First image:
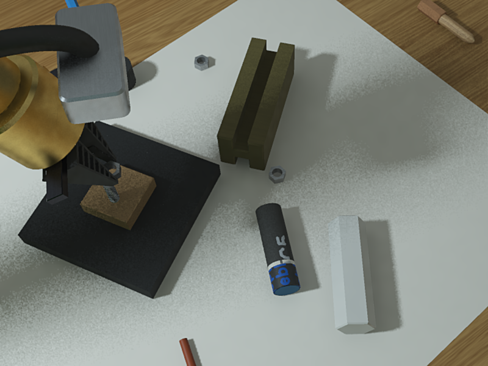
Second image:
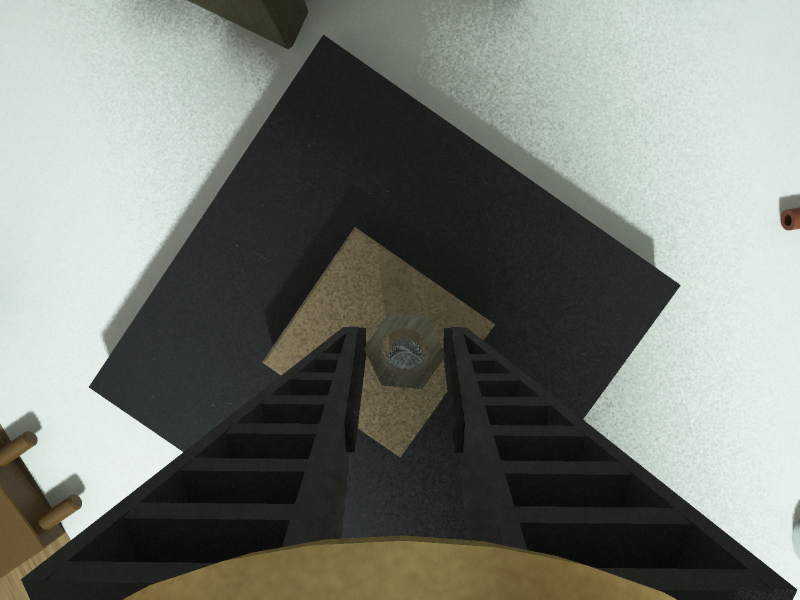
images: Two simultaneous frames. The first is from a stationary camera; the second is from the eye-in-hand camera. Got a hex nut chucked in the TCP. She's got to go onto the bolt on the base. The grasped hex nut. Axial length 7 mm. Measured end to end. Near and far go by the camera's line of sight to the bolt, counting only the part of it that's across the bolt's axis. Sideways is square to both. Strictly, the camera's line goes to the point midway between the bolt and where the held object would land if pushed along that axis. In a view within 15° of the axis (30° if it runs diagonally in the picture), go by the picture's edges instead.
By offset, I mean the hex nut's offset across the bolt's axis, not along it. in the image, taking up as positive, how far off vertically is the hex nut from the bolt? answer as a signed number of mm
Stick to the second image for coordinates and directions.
+6.7 mm
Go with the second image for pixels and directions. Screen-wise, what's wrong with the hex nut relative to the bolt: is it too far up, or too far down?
It's too far up on the screen.
